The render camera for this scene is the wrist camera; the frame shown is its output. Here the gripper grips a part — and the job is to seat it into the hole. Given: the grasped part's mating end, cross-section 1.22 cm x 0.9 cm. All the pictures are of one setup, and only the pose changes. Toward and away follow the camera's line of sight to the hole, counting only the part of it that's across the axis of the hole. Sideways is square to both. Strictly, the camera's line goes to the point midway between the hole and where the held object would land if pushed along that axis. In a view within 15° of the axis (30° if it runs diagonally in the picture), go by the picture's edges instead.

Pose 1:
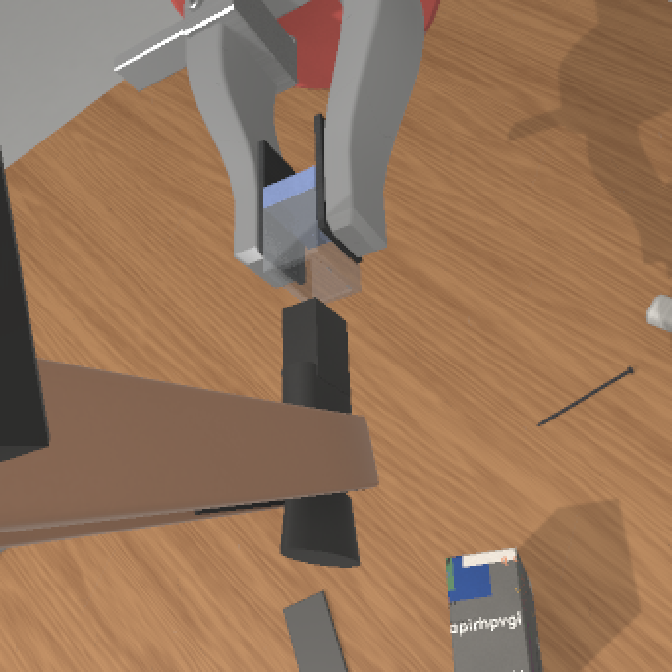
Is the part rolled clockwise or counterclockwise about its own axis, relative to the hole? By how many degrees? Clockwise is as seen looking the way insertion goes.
0.0°
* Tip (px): (315, 314)
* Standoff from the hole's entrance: 8.8 mm

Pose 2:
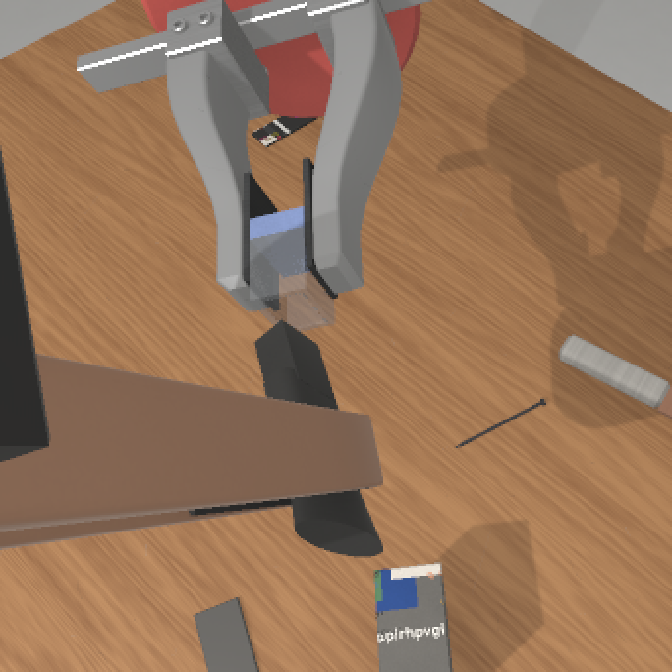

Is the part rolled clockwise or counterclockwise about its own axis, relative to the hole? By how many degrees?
16.4° counterclockwise
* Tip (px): (286, 342)
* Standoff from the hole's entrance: 10.6 mm

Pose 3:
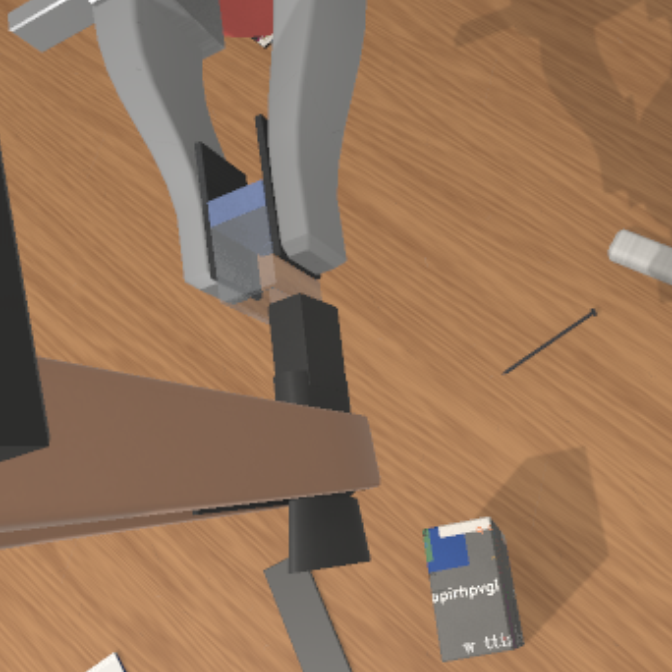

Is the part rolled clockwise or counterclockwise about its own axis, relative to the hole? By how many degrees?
7.3° counterclockwise
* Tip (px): (303, 305)
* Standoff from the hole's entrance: 2.8 mm

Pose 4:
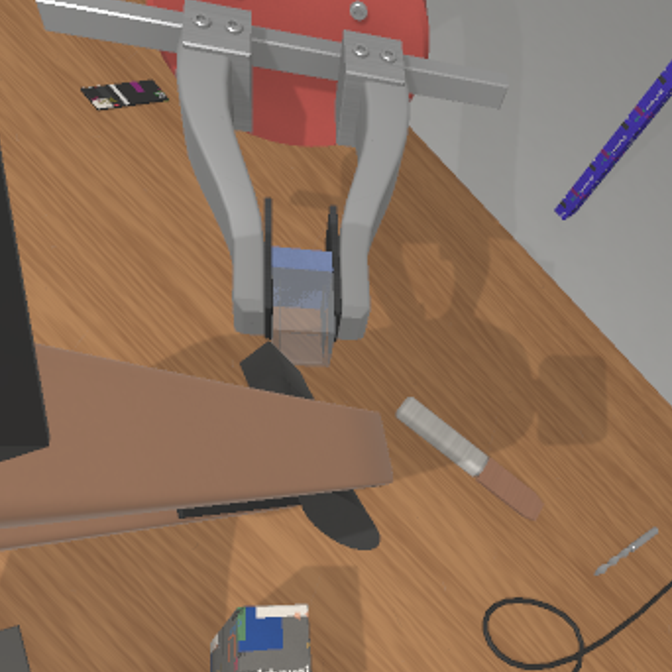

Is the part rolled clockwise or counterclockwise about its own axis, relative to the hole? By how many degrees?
35.8° counterclockwise
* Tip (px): (269, 365)
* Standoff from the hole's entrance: 5.0 mm

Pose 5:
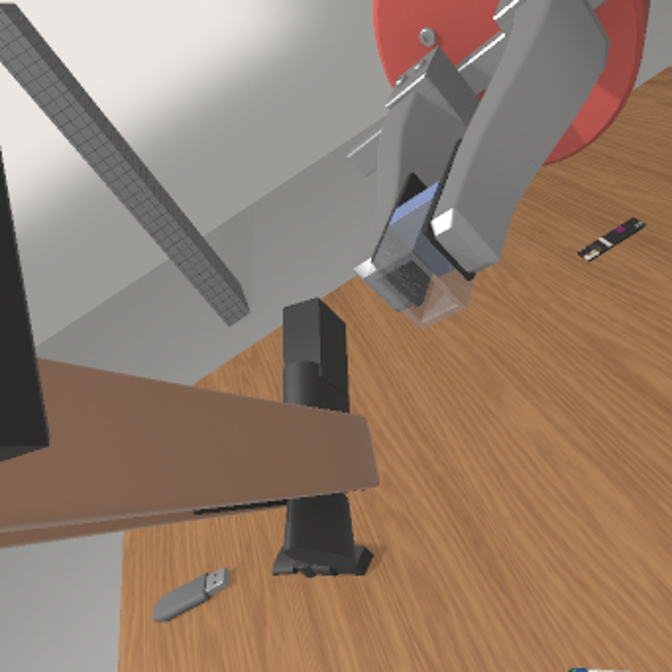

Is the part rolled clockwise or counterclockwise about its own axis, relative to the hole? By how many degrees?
22.3° clockwise
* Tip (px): (315, 314)
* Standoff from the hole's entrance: 3.6 mm

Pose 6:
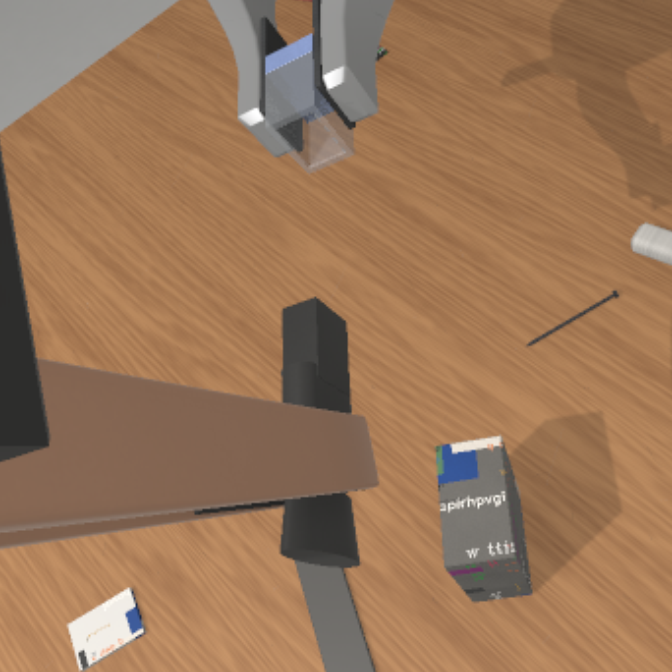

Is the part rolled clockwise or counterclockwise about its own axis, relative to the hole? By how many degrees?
0.0°
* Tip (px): (315, 314)
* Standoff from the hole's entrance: 51.4 mm

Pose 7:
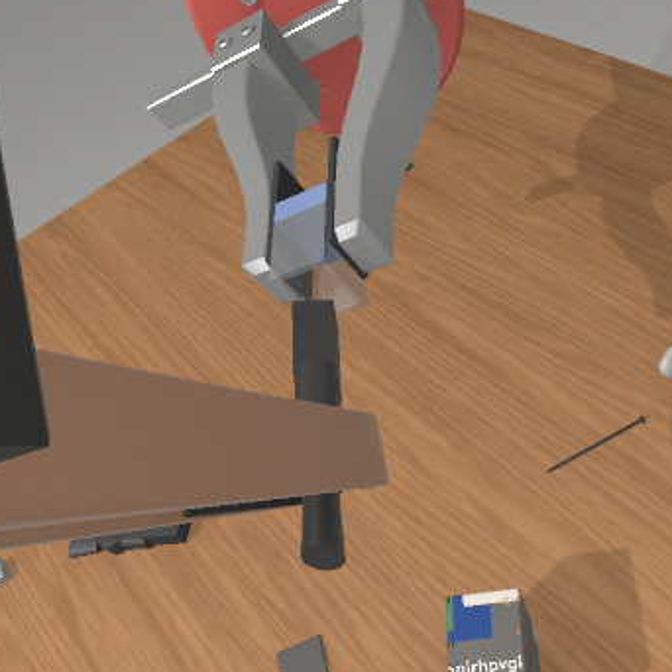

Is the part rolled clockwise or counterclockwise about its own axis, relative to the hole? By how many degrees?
28.9° clockwise
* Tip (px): (316, 314)
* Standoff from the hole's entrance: 6.1 mm
